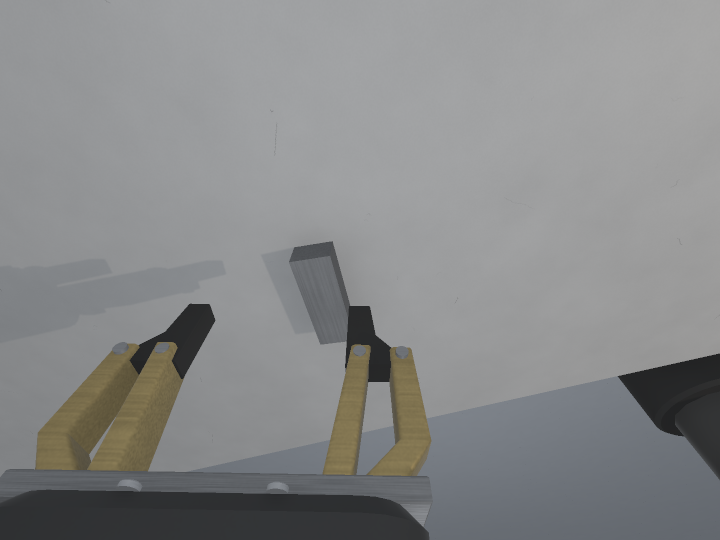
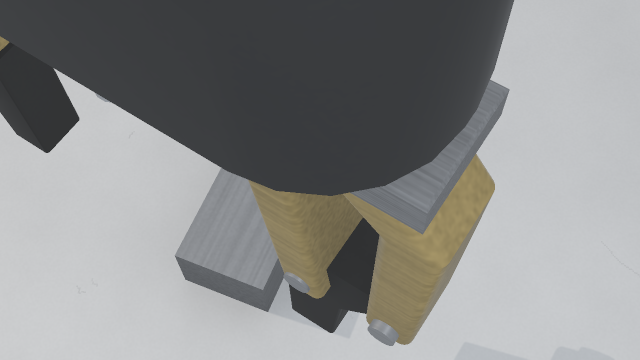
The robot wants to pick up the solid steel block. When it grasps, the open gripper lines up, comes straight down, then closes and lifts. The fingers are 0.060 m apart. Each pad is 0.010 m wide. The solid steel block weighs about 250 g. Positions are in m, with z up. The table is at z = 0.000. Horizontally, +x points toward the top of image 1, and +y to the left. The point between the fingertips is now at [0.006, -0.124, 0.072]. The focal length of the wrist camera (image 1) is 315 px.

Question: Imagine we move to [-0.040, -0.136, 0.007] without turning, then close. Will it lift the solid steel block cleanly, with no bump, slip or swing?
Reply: Yes.
